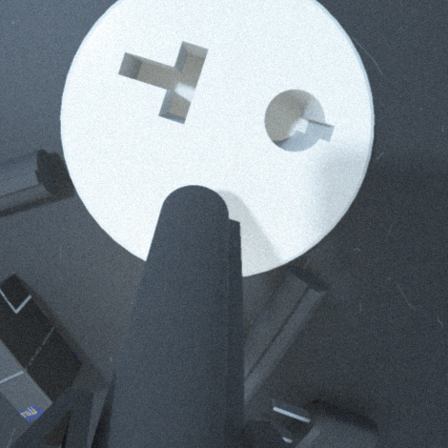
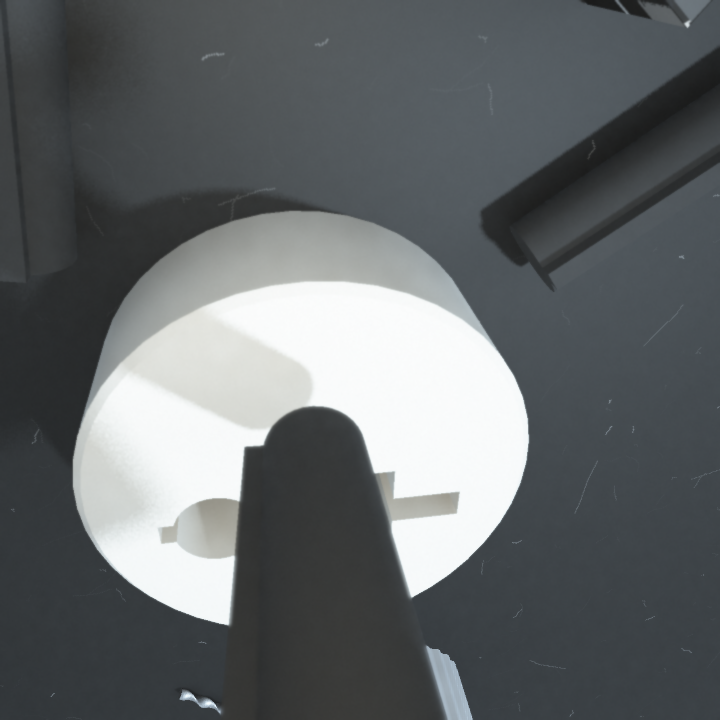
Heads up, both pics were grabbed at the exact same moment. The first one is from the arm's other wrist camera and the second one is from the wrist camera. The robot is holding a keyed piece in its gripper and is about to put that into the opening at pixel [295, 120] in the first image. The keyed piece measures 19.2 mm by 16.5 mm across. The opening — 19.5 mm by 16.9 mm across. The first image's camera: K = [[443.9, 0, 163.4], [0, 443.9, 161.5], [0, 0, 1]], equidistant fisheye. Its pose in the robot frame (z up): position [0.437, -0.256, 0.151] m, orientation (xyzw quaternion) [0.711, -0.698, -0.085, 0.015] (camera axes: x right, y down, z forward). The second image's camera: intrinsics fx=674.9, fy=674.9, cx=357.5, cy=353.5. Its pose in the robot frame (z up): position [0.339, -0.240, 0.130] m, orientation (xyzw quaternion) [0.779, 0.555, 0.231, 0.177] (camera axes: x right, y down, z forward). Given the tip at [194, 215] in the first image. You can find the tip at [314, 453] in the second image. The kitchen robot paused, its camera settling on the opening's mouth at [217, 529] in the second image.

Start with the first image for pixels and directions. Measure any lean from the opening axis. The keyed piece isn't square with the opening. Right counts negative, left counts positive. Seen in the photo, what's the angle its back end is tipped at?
2°
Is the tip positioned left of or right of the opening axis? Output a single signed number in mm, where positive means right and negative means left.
-26.3
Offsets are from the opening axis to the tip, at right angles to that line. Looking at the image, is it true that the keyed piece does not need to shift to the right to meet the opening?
No
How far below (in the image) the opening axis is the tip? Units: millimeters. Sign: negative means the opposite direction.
22.5
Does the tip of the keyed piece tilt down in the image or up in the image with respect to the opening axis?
up
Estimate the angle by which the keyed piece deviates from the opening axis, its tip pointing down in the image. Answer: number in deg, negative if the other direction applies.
-14
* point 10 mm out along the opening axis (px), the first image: [302, 122]
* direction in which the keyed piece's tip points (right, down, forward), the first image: [0.13, -0.37, 0.92]
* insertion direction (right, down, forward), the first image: [0.10, -0.14, 0.99]
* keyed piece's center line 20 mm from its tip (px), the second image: [323, 523]
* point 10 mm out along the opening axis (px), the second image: [216, 570]
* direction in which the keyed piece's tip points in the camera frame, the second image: [-0.12, -0.32, 0.94]
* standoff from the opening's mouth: 14.4 mm
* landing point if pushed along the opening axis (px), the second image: [305, 400]
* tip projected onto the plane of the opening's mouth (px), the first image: [196, 202]
